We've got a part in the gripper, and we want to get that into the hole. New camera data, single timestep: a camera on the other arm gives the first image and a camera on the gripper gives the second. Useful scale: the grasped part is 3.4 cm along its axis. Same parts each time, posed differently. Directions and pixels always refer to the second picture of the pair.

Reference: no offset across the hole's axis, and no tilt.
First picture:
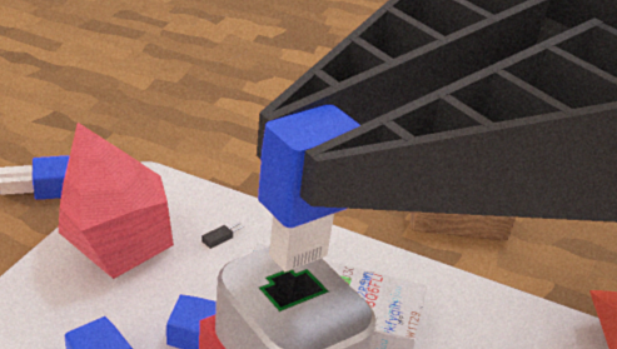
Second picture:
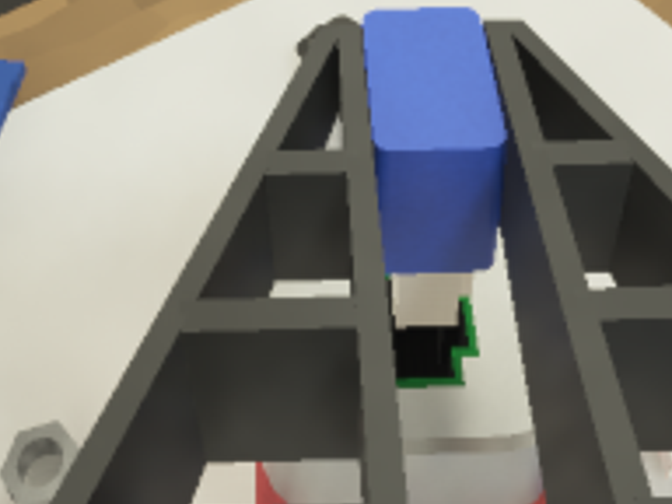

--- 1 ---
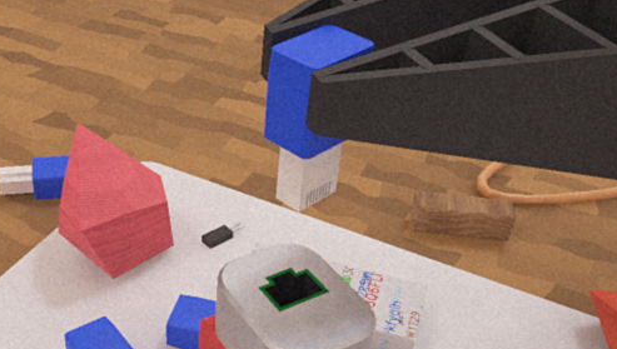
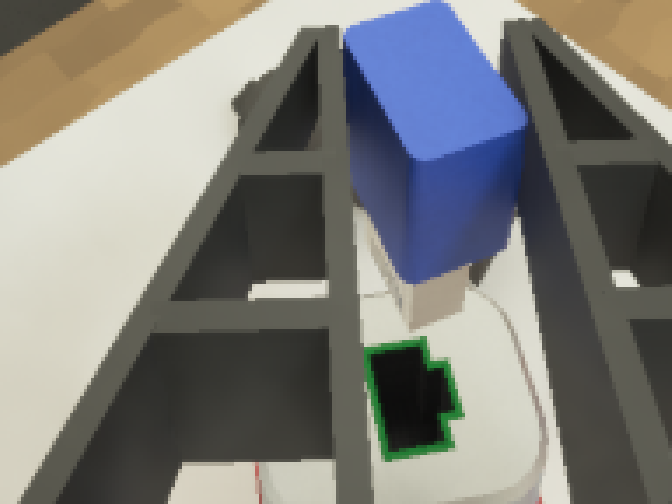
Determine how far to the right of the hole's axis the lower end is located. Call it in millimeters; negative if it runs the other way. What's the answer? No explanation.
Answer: 0.0

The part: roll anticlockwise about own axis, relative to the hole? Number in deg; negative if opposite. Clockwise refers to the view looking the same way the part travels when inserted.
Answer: 12

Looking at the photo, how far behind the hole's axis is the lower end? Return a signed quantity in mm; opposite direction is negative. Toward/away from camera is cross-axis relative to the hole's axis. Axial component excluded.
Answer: 0.0
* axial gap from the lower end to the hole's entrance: 27.7 mm

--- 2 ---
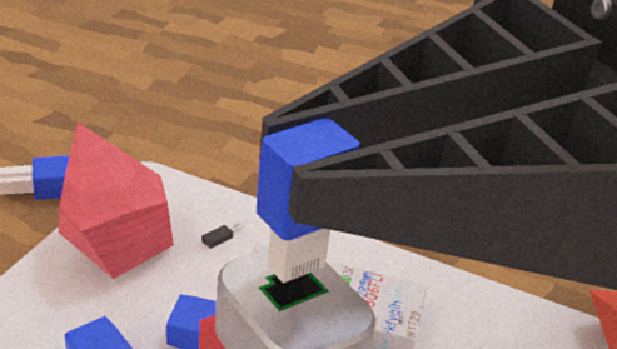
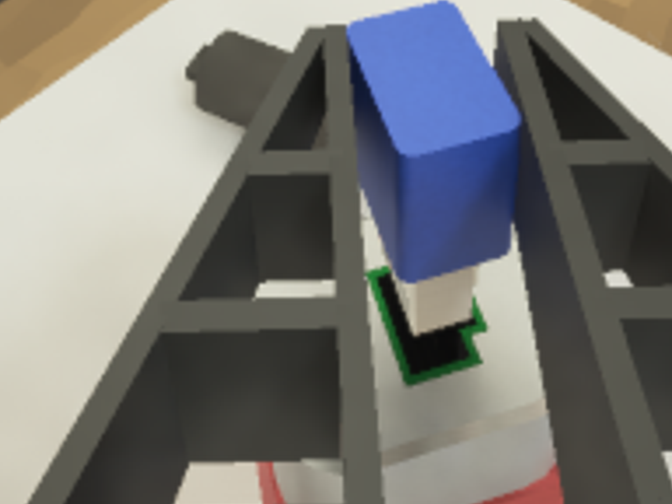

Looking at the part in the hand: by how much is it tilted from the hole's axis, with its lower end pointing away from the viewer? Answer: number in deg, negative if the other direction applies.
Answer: 0

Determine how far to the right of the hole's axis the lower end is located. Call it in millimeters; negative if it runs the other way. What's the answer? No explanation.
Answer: 0.0

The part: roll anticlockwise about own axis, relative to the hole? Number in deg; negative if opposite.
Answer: 0

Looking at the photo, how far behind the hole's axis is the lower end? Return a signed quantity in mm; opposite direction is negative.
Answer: 0.1
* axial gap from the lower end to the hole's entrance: 7.3 mm

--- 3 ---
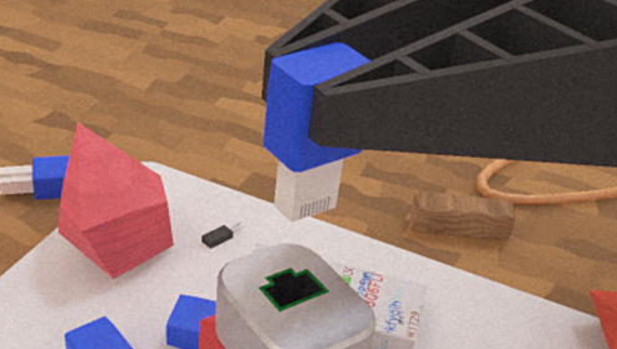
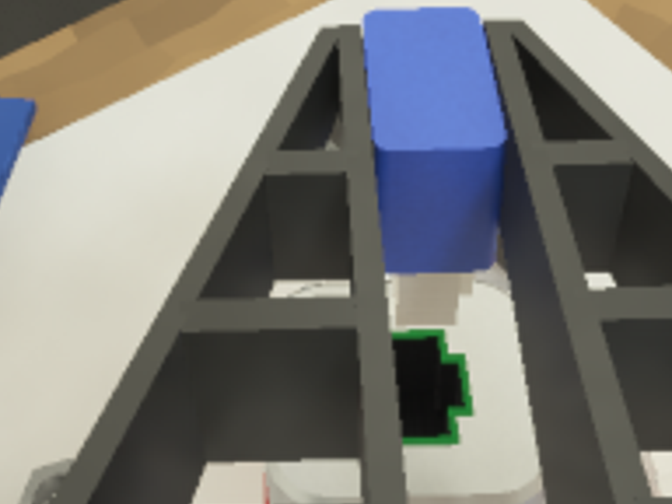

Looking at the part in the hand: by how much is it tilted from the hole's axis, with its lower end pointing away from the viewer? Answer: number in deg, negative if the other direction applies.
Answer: 0

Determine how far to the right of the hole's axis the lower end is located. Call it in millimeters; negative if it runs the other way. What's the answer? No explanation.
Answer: -0.1

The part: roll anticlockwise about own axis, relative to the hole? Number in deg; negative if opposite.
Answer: 0
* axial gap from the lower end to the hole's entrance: 24.6 mm
